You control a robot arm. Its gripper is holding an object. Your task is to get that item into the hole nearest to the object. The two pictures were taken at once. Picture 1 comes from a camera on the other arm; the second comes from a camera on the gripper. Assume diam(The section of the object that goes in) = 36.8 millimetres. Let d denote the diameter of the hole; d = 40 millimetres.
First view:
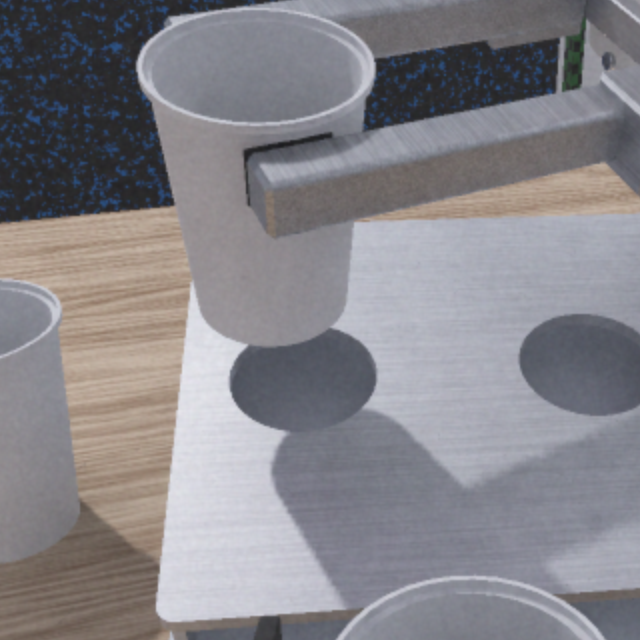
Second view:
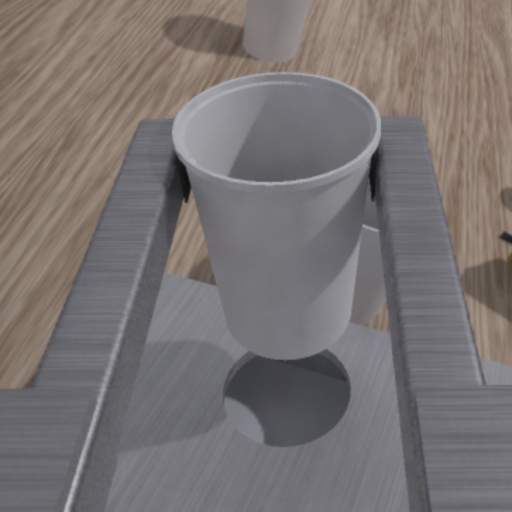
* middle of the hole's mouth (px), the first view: [303, 375]
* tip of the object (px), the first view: [273, 295]
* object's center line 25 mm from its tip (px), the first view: [268, 215]
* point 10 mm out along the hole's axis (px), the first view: [301, 349]
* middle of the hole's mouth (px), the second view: [286, 388]
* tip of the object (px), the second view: [288, 307]
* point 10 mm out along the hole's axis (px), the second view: [285, 367]
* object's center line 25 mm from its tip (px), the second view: [284, 245]
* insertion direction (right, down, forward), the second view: [0.01, 0.82, 0.57]
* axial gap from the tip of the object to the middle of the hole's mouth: 30.0 mm
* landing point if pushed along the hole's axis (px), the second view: [292, 374]
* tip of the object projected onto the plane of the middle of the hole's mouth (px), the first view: [282, 378]
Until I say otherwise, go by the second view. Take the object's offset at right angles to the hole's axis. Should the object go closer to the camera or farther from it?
Closer
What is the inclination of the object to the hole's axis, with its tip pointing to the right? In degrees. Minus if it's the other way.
0
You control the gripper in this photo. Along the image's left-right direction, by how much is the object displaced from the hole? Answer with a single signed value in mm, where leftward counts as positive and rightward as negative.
-2.0 mm
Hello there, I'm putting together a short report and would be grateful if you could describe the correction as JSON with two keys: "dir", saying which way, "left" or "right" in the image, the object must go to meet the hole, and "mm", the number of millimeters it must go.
{"dir": "left", "mm": 2.0}
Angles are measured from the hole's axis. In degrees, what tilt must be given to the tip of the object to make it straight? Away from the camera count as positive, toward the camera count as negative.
-2°
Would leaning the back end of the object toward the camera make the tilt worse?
Yes
